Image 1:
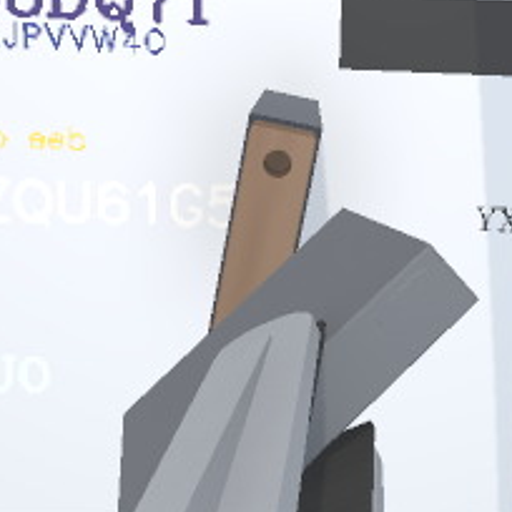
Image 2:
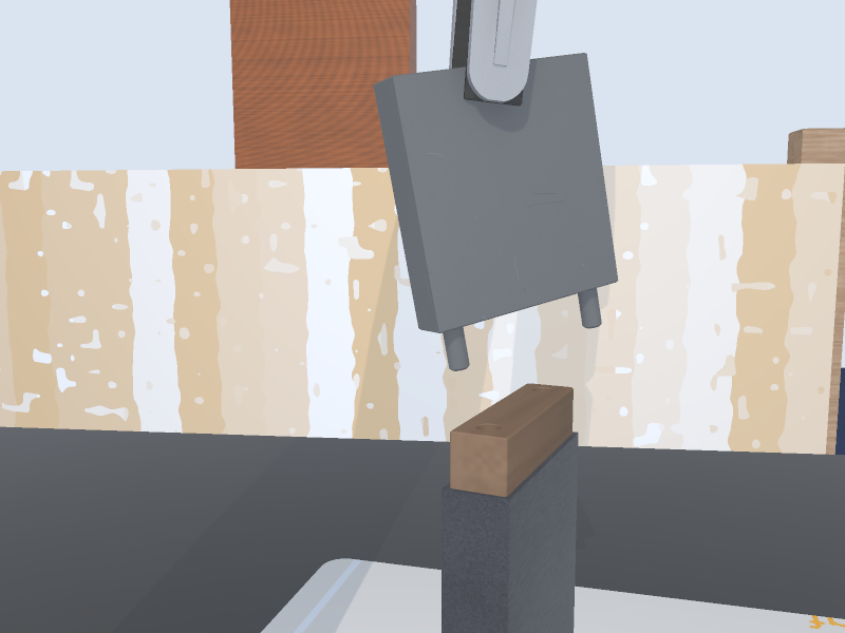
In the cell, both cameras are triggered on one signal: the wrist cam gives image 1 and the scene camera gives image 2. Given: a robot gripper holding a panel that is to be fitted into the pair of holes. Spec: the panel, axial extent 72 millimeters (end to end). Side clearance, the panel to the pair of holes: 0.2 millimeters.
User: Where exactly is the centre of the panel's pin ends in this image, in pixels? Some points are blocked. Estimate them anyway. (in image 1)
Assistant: [247, 317]
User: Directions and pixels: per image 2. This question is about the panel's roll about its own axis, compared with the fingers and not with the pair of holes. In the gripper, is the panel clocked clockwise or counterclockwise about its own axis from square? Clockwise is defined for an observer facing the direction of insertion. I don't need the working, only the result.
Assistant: Counterclockwise
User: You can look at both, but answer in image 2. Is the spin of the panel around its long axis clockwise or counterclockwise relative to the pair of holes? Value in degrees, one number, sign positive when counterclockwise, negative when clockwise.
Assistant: -36
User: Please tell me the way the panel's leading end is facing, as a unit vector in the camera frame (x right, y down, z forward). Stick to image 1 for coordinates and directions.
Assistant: [-0.24, -0.13, 0.96]
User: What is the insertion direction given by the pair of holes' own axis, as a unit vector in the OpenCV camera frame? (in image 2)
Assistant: [0.00, 0.99, 0.13]
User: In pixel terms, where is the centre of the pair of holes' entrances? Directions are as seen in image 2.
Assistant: [518, 406]
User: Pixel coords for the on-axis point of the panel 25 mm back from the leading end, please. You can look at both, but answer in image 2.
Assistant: [514, 253]
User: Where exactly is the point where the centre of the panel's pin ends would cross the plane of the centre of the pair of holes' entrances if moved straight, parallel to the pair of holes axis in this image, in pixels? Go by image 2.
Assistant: [528, 399]
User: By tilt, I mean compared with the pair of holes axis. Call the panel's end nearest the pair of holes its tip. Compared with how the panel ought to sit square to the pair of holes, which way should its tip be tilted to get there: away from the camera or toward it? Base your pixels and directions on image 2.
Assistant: Toward it
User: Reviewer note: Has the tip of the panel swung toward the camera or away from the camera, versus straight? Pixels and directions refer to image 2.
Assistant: The tip has swung 4° away from the camera.
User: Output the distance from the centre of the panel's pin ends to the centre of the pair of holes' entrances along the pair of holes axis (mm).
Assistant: 14.3
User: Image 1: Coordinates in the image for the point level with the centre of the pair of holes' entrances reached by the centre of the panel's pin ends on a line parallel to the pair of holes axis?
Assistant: [251, 298]
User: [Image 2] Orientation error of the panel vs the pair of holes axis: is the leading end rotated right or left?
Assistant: Right
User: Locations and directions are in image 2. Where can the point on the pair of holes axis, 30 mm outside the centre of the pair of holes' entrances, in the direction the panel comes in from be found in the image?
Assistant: [520, 289]
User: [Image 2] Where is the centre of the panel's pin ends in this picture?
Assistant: [529, 346]
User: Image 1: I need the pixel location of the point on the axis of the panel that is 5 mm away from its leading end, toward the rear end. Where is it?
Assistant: [250, 322]
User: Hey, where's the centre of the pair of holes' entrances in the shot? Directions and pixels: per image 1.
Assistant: [258, 262]
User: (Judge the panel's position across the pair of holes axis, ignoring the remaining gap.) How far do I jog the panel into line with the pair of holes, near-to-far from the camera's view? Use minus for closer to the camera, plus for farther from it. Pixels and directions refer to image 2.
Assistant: -7.8 mm
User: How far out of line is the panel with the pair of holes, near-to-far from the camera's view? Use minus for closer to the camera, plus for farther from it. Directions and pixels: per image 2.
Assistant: +7.8 mm
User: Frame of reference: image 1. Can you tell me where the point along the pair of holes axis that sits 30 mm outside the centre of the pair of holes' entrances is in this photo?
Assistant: [250, 299]
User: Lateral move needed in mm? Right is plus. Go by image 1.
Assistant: 1.7 mm
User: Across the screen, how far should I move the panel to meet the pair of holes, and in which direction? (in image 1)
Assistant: 1.7 mm to the right
